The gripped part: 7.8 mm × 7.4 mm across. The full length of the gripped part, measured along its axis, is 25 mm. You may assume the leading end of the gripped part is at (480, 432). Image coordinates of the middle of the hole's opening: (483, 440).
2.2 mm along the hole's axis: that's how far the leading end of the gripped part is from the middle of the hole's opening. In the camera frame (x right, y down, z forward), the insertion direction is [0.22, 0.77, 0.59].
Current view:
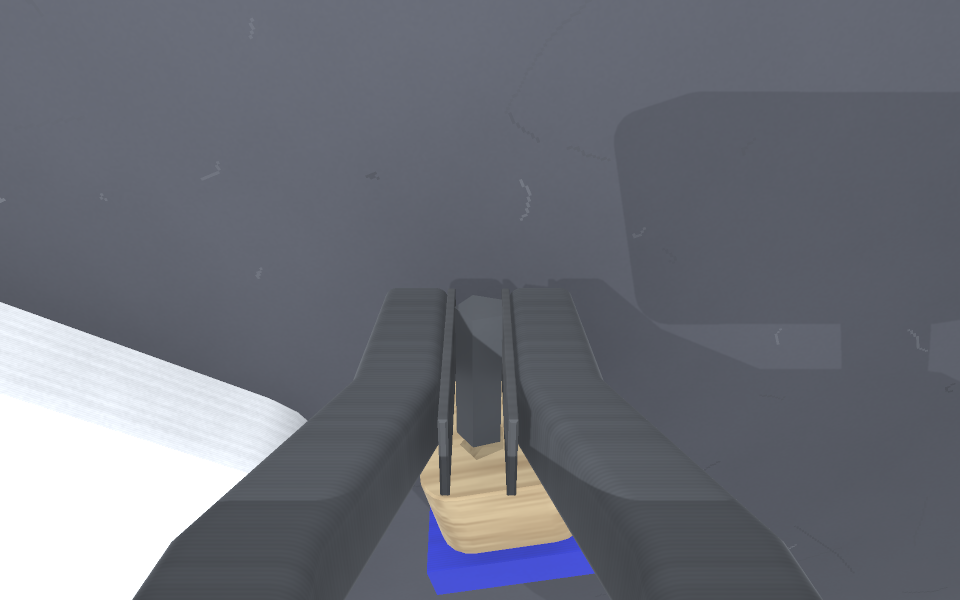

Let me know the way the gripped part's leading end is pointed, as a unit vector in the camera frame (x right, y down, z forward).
[0.00, 0.87, 0.50]
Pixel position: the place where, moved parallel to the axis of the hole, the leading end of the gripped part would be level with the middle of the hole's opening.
(483, 440)
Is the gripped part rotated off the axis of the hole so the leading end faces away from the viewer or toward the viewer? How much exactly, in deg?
toward, 5°
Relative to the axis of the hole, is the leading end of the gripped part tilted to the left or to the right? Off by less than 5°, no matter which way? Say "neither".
left
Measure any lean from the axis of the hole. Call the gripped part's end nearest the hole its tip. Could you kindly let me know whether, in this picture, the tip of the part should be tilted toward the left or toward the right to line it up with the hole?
The tip should be tilted toward the right.
